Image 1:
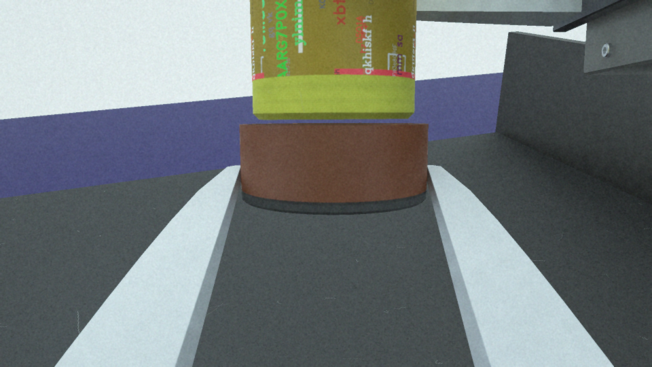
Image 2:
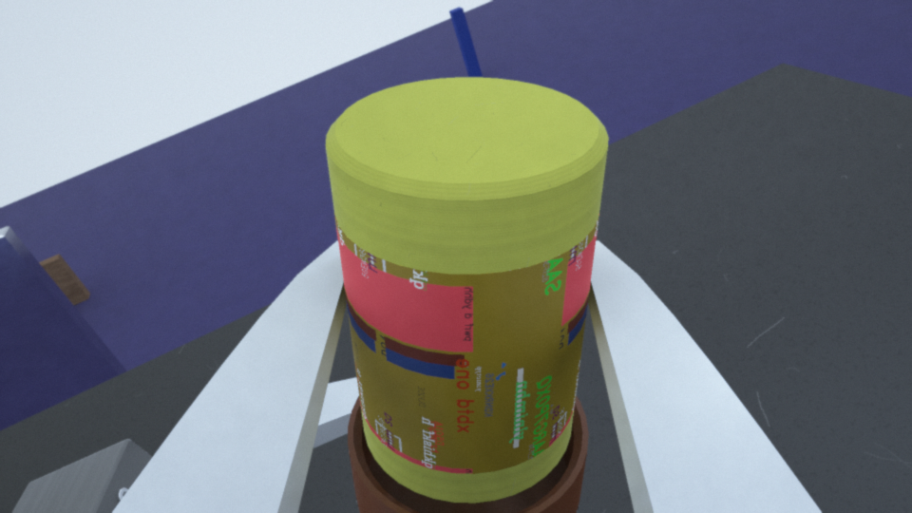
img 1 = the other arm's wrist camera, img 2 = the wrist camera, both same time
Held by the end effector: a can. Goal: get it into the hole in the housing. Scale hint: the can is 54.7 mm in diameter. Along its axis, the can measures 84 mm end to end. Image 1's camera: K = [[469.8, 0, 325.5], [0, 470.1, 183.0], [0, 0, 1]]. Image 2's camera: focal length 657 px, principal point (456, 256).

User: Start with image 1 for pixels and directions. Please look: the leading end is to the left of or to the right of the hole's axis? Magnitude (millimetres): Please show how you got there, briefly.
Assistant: Leading end at (333, 119), hole at (333, 123)
Gap along the axis ≈ 1.6 mm
Pushed straight in, it lands at (333, 123)
Its miss has a component of 0.1 px to the left
Scale that way ≈ 2.9 px/mm
Offset = 0.1 / 2.9 = 0.0 mm
=> 0.0 mm
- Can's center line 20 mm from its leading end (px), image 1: (333, 59)
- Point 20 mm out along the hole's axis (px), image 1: (333, 64)
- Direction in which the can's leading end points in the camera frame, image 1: [0.01, 0.99, 0.14]
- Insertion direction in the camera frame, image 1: [0.00, 0.99, 0.14]
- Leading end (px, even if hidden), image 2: (467, 417)
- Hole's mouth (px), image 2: (467, 422)
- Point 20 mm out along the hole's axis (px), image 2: (467, 367)
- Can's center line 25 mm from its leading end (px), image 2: (467, 348)
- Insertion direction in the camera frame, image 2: [0.01, 0.82, 0.57]
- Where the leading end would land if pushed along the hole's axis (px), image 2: (467, 422)
